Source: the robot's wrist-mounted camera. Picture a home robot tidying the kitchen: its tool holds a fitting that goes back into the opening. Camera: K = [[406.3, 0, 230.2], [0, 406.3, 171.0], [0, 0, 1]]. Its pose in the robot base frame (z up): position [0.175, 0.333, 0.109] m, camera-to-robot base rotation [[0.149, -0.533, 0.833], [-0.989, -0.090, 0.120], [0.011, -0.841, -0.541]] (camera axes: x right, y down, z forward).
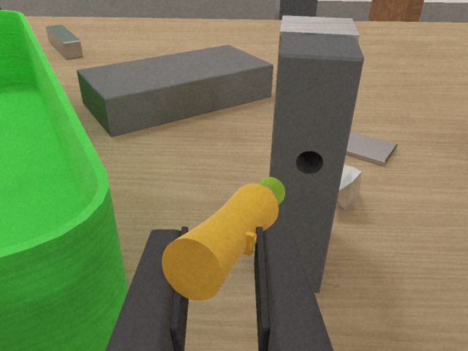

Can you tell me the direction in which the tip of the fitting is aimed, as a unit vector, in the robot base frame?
[0.93, -0.26, -0.25]

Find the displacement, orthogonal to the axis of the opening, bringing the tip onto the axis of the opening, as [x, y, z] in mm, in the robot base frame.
[0.0, -9.2, -6.4]

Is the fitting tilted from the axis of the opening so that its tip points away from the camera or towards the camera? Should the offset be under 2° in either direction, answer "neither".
away

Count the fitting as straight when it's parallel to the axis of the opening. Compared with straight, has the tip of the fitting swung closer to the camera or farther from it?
farther

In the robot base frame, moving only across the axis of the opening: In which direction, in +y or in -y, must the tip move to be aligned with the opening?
-y

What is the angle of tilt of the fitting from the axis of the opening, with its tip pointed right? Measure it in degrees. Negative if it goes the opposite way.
14

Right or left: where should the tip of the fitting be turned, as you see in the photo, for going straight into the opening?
left

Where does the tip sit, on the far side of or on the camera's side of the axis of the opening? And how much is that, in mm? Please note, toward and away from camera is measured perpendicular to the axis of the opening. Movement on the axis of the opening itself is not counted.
camera's side, 7.0 mm

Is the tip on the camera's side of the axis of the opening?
yes
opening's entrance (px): (309, 162)
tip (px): (271, 190)
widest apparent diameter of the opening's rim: 28 px
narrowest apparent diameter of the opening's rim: 23 px
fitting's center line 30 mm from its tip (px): (210, 251)
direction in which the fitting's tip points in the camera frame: [0.39, -0.26, 0.88]
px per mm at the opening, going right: 3.8
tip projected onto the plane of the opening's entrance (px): (277, 138)
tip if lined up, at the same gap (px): (310, 218)
